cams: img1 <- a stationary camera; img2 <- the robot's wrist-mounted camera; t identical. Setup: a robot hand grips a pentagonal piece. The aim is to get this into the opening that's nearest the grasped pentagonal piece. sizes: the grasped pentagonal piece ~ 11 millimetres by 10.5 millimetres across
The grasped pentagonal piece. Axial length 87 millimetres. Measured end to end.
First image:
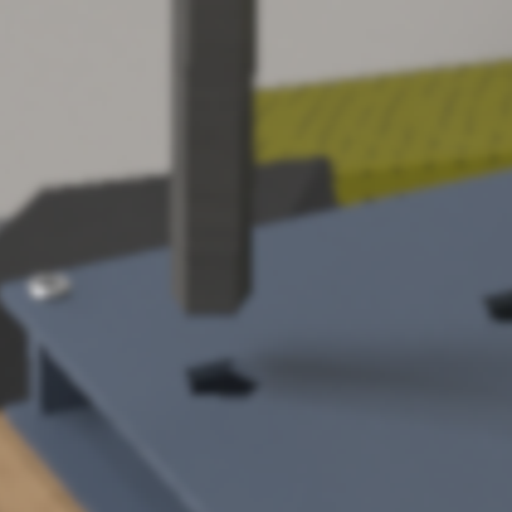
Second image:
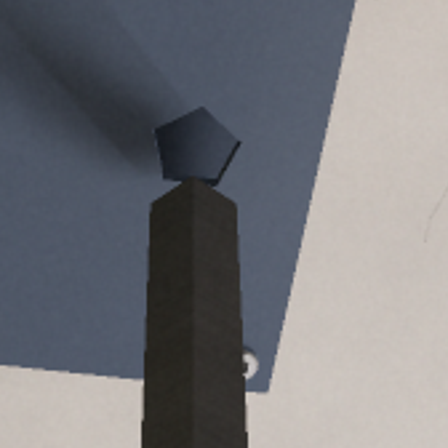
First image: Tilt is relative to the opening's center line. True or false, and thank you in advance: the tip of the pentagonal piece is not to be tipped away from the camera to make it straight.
False
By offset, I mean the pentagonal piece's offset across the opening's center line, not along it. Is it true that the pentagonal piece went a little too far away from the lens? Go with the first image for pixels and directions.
Yes
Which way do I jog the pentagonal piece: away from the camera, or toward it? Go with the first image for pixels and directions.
toward
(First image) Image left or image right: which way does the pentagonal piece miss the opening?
Image left
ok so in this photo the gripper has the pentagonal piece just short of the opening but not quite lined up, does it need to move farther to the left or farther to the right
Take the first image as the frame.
farther to the right
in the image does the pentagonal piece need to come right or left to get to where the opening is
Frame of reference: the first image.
right
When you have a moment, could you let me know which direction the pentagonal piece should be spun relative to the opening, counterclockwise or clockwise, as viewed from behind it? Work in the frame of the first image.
Clockwise
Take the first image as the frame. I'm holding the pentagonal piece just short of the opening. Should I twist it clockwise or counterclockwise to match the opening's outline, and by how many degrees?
Clockwise, 9.6 degrees.
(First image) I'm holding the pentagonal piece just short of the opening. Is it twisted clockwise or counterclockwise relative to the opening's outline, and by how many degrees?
Counterclockwise, 9.6 degrees.
